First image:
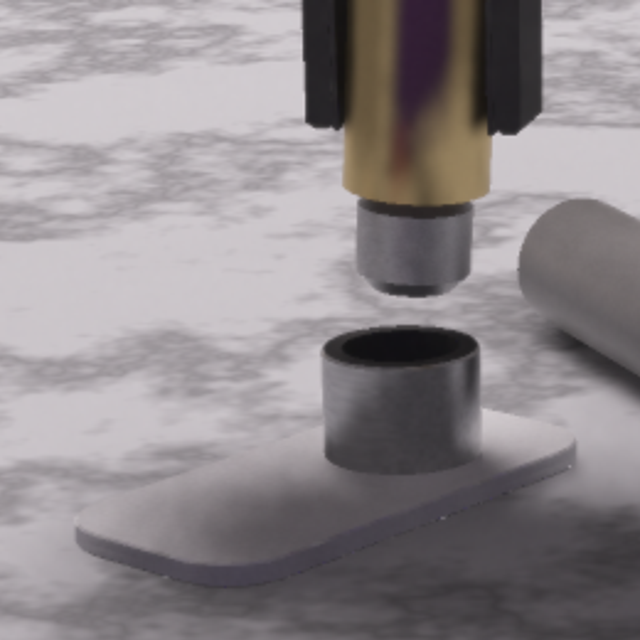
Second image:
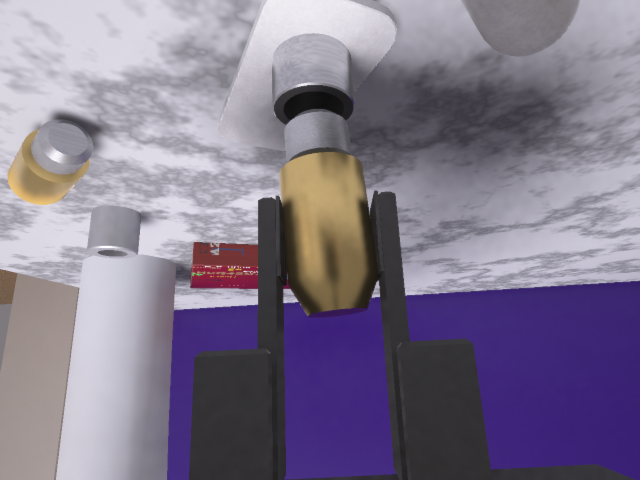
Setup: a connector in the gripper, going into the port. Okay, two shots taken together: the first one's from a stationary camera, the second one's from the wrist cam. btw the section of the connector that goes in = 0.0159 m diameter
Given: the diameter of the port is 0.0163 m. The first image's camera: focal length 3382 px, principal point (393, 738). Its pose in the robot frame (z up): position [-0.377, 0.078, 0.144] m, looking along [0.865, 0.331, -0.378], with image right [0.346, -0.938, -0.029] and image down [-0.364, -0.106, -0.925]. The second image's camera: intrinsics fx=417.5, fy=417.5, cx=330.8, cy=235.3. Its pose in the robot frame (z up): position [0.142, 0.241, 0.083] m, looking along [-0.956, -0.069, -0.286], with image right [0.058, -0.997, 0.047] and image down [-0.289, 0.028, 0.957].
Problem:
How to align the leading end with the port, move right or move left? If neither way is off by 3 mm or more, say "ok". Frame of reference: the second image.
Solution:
ok
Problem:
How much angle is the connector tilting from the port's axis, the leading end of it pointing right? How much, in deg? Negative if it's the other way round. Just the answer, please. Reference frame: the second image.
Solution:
-3.8
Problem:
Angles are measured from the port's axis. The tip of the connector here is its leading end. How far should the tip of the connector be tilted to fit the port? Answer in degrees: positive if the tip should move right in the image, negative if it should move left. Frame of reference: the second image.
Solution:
+3.8°
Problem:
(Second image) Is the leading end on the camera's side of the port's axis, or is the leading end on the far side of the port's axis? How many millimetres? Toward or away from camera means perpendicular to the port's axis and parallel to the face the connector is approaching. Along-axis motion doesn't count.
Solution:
camera's side, 5 mm
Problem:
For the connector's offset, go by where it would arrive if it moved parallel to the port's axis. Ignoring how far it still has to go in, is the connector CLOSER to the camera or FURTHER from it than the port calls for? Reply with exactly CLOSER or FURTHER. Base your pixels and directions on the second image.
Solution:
CLOSER
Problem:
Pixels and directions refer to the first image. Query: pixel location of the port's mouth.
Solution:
(400, 346)
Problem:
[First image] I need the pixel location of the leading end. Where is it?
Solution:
(412, 286)
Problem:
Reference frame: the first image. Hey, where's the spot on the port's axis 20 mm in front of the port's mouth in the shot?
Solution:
(396, 202)
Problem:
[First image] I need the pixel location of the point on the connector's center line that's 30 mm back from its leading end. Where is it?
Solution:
(420, 69)
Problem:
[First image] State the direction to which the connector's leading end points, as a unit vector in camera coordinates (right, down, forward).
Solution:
[-0.04, 0.92, 0.39]
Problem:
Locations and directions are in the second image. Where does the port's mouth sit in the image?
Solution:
(313, 109)
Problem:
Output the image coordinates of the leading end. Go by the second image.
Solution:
(315, 121)
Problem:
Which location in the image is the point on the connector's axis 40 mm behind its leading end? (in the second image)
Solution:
(333, 278)
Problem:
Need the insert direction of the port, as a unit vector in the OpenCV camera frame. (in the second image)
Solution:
[-0.05, -0.96, 0.29]
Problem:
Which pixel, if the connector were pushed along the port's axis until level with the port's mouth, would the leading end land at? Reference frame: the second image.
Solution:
(314, 97)
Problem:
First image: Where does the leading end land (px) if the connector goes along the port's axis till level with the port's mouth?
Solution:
(413, 335)
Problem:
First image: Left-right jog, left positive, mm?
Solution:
2 mm
